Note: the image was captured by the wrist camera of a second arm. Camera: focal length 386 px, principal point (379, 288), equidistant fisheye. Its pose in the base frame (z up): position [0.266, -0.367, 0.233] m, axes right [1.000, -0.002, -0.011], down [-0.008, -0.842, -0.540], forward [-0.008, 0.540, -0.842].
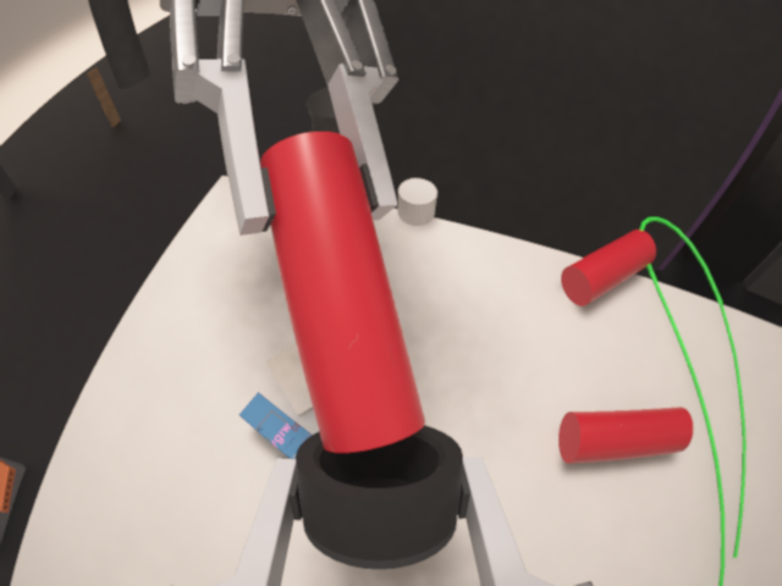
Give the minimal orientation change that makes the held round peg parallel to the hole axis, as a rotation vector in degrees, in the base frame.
[11, 9, -11]
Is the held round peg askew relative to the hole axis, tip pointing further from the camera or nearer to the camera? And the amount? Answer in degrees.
nearer, 11 degrees
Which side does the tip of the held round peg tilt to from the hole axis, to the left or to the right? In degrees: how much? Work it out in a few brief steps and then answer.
Tip at (374, 433)
50 mm back along its center line: (333, 273)
If it were straight, that would be at (372, 266)
The difference has a component of 41.0 px to the left
At about 3.44 px/mm, that's 41.0 / 3.44 = 11.9 mm
Its rear end leans asin(11.9 / 50) = 14° that way, so its tip points to the right
Answer: right, 14 degrees
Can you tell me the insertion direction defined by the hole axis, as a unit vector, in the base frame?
[0.00, -0.80, -0.61]
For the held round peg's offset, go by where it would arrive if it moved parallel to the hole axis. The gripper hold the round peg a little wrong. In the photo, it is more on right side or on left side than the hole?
Left side
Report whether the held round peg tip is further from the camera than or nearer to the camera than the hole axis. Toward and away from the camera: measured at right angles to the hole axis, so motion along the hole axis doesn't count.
further
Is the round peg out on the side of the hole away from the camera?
Yes
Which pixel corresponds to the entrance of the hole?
(379, 452)
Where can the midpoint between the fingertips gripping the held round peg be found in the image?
(320, 218)
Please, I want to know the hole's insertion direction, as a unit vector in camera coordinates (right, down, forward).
[0.01, 1.00, 0.08]
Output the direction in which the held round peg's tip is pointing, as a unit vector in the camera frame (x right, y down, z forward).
[0.25, 0.96, -0.11]
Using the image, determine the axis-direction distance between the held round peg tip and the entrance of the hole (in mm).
5.3 mm
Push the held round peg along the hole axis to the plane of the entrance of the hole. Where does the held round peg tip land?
(374, 448)
